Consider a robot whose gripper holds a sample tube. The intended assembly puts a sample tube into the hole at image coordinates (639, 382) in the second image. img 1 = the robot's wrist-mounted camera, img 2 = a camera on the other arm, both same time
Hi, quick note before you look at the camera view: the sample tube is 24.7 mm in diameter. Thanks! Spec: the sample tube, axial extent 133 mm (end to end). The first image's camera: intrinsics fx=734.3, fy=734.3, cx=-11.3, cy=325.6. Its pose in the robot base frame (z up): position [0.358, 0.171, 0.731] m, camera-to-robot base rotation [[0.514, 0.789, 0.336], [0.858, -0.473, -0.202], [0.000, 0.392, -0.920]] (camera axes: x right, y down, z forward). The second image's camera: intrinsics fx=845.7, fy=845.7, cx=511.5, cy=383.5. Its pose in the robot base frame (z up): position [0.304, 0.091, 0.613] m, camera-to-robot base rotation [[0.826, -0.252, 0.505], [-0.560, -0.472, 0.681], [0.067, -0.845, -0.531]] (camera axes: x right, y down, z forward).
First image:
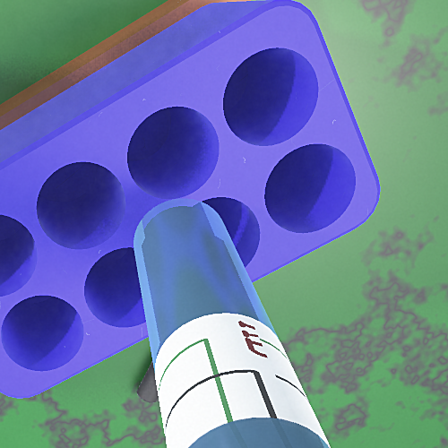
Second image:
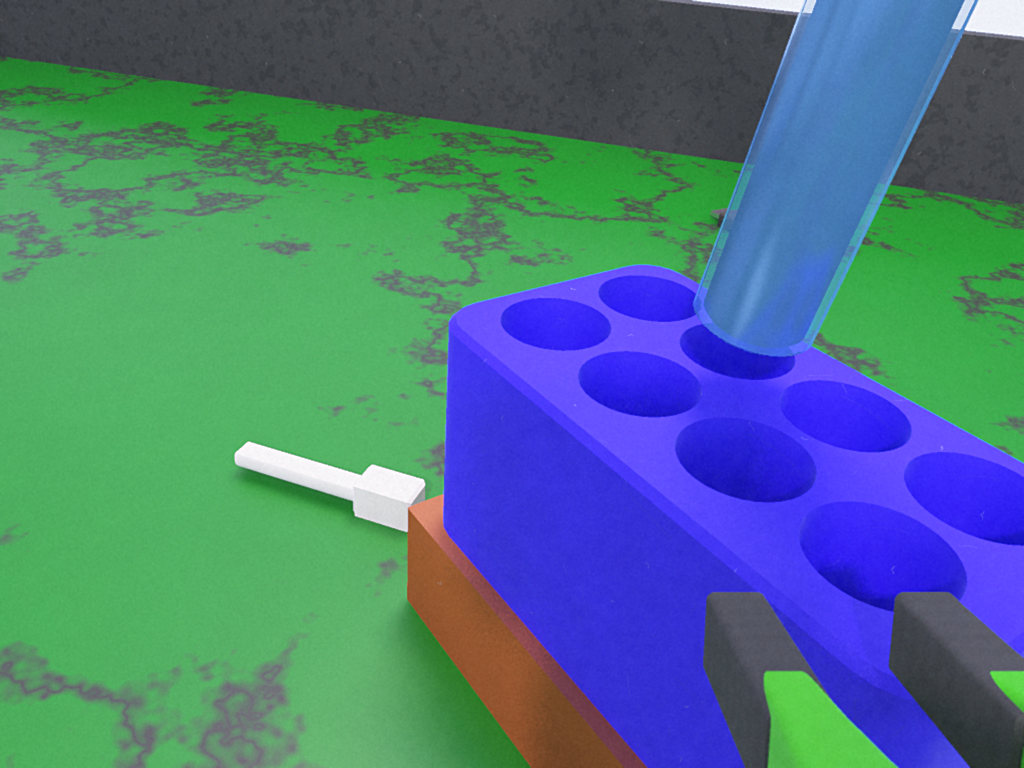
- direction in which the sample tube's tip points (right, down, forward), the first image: [0.11, -0.48, 0.87]

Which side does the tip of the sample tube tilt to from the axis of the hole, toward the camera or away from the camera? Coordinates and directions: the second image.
away

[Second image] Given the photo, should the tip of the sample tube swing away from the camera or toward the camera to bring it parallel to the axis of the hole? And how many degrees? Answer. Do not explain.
toward, 4 deg
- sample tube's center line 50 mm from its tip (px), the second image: (855, 77)
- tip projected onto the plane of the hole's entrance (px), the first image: (167, 226)
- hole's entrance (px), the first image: (173, 153)
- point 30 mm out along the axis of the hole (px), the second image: (662, 248)

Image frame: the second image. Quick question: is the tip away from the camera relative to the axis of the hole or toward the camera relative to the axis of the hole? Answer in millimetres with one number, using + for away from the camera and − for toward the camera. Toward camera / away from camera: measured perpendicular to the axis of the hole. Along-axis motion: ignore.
7.2

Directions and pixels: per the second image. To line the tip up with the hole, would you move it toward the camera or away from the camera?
toward
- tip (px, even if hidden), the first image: (178, 240)
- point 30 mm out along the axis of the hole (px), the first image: (201, 175)

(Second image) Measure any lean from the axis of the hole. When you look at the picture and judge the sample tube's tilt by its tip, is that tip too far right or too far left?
The tip is too far left.

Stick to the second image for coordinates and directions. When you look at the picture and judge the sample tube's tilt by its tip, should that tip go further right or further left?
The tip should go further right.
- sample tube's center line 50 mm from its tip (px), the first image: (206, 328)
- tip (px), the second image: (751, 323)
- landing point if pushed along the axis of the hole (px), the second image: (736, 384)
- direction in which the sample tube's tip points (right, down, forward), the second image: [-0.18, 0.78, 0.61]

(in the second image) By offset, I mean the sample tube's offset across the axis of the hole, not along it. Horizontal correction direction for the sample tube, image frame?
left

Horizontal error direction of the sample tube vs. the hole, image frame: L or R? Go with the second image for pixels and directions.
R

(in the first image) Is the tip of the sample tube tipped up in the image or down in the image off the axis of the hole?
up

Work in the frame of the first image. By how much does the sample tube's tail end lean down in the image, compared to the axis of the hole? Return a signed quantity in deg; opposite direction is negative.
6

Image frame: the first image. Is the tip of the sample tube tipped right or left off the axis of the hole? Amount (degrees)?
right, 6 deg

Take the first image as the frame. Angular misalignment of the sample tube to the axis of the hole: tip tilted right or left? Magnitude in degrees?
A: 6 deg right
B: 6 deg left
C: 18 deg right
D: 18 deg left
A
